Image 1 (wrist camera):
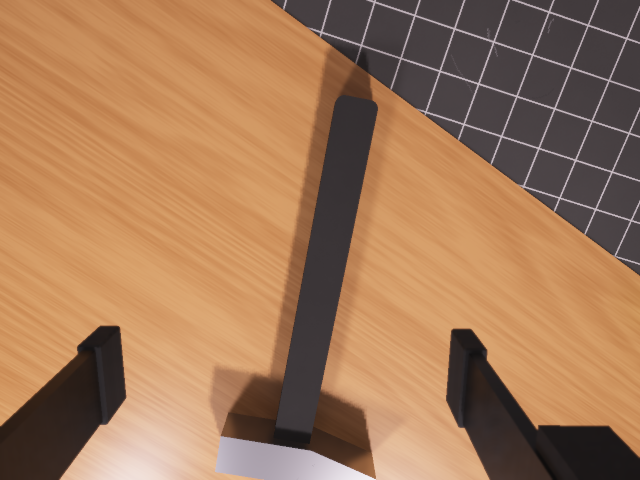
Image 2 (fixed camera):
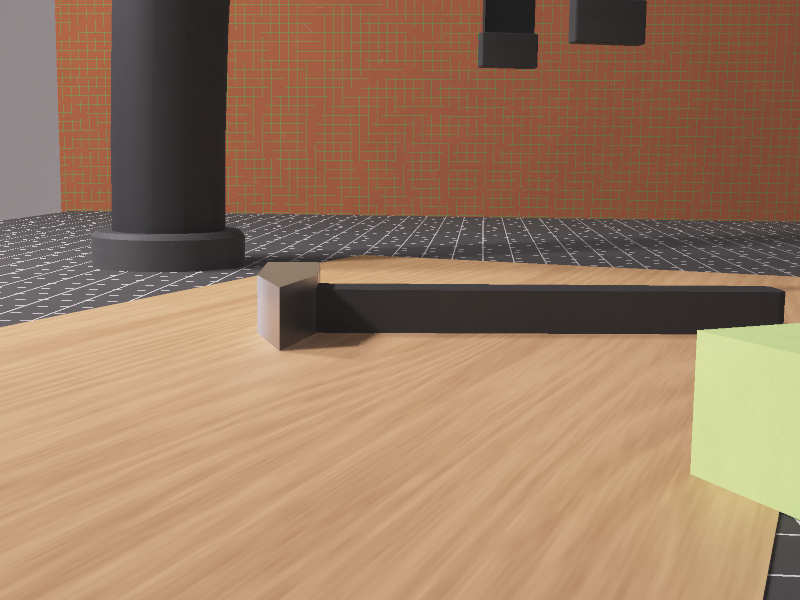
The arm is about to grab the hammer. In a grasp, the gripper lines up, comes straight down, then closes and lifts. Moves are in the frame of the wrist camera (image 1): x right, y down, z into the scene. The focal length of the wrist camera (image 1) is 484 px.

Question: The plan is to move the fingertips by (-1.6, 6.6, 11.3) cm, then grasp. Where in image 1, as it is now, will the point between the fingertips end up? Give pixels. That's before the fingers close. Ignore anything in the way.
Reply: (271, 431)

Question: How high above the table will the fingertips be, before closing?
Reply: 0.9 cm

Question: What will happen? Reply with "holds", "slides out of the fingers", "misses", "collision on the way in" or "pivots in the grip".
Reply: holds

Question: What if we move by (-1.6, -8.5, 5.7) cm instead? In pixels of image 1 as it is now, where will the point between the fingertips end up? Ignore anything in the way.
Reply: (258, 134)

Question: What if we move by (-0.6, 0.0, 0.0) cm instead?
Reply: (268, 364)

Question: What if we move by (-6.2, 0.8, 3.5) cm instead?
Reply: (133, 362)

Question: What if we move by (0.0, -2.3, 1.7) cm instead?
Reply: (289, 287)
